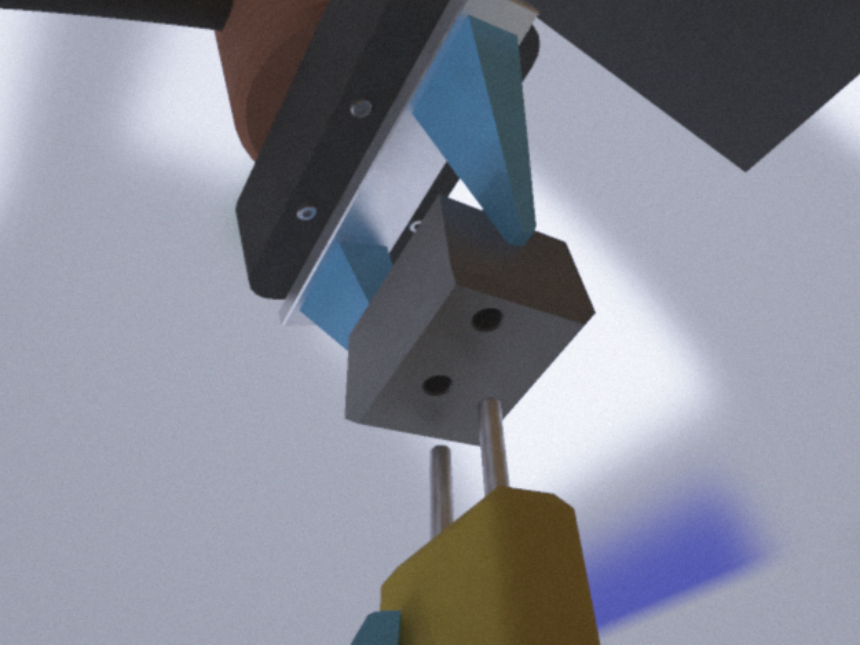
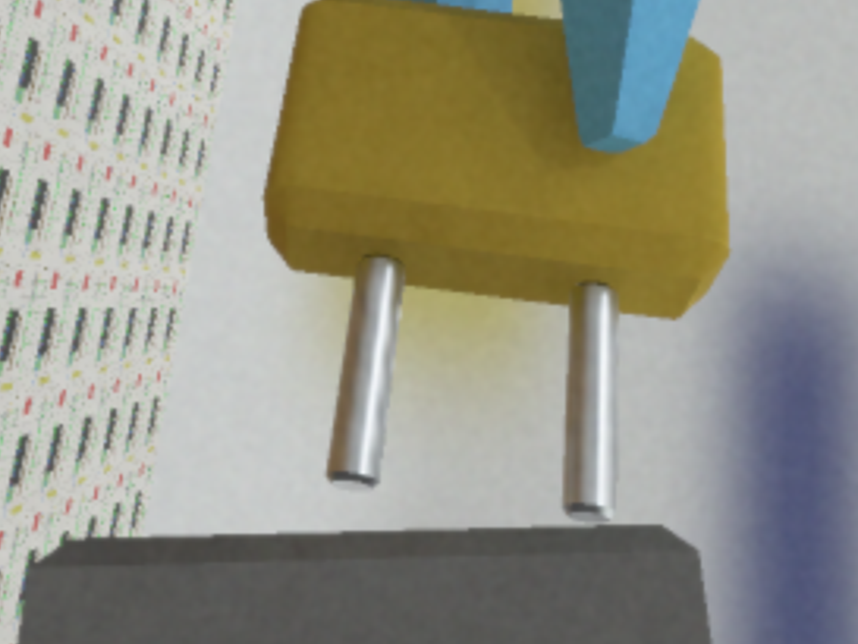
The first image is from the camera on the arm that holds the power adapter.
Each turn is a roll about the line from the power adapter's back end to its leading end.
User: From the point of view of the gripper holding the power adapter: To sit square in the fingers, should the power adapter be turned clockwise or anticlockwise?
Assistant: anticlockwise
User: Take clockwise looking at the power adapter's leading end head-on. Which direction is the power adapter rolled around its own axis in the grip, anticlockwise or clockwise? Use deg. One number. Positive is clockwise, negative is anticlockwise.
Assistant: -29
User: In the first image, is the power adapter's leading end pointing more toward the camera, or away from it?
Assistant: away
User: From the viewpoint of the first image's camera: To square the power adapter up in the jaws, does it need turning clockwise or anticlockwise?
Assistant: anticlockwise
